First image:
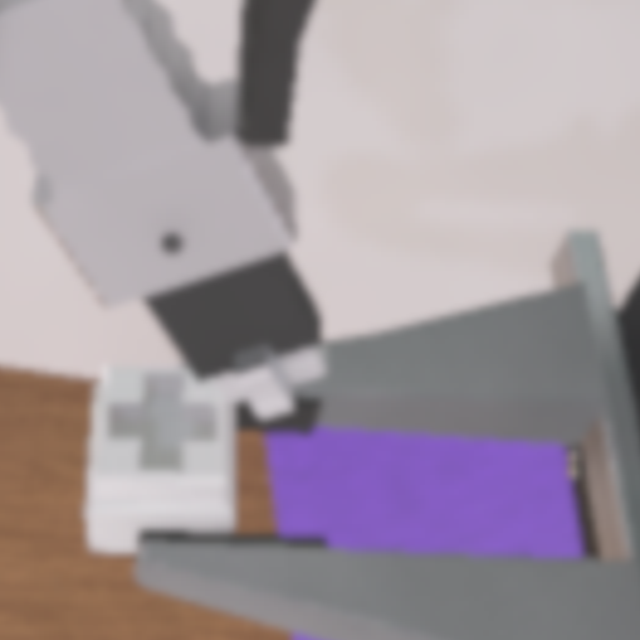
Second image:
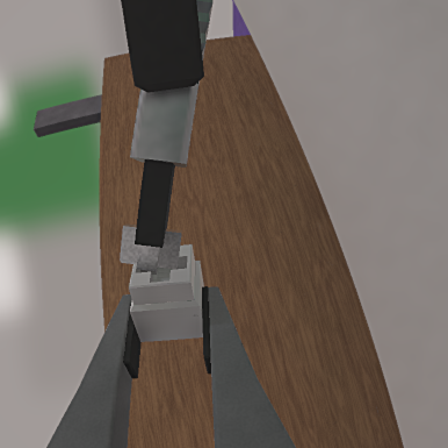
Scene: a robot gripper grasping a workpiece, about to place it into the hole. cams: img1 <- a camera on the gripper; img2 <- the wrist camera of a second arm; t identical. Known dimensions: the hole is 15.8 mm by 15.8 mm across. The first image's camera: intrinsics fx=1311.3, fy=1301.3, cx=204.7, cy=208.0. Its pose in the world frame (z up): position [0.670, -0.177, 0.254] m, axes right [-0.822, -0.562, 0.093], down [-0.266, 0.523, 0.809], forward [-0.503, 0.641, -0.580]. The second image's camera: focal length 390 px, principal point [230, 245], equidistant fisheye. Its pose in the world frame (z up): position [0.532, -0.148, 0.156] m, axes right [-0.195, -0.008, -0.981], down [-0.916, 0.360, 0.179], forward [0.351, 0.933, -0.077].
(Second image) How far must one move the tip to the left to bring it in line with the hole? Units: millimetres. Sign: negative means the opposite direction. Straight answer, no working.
-3.3

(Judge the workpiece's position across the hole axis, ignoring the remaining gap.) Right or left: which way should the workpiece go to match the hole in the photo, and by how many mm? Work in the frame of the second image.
Right, 3.3 mm

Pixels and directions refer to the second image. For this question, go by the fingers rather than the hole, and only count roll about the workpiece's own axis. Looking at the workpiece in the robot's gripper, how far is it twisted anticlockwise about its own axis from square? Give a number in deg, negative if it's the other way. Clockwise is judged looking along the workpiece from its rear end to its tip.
-4

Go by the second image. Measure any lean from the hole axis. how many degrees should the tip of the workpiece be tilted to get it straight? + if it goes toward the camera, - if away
-24°

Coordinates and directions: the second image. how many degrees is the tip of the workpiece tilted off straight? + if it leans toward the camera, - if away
+24°

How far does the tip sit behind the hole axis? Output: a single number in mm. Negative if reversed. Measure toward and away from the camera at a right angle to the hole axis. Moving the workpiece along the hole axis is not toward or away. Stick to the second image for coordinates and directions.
-15.3

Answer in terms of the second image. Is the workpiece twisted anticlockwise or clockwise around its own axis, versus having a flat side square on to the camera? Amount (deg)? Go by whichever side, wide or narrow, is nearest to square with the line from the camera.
clockwise, 4 degrees

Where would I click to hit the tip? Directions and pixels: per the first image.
[277, 377]

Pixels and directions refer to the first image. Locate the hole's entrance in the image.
[162, 420]

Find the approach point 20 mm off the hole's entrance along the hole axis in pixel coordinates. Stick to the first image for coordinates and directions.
[162, 349]

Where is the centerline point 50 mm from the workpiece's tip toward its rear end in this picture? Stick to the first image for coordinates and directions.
[107, 98]

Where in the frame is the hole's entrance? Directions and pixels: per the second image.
[161, 264]

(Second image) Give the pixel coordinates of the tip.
[149, 264]

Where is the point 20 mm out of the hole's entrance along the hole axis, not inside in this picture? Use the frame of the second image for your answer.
[148, 207]

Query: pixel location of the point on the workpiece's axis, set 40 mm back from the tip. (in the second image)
[170, 105]

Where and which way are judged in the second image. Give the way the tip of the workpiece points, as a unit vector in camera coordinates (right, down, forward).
[-0.14, 0.98, 0.15]

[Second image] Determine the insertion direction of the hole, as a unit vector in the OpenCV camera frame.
[0.08, 0.80, 0.59]

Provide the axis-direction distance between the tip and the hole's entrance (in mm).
12.7 mm

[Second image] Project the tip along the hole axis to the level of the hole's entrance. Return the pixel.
[158, 300]

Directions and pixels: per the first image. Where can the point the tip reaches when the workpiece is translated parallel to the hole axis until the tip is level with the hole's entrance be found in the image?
[271, 420]

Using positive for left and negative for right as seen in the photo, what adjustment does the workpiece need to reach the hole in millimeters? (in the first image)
+15.6 mm

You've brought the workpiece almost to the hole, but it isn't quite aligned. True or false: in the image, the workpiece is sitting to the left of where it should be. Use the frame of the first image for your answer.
False
